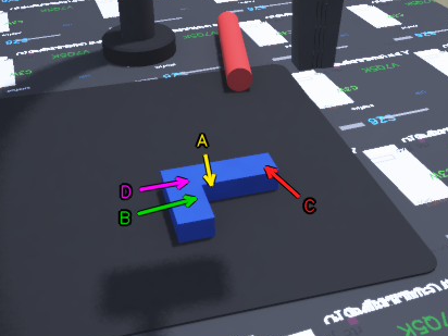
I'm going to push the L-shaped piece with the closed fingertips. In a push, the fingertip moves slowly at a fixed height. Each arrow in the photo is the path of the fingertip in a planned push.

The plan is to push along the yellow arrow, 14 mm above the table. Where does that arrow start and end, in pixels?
From [205, 155] to [211, 184]

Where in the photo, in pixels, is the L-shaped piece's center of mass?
[211, 189]

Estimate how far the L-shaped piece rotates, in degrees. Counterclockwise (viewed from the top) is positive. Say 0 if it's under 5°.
0
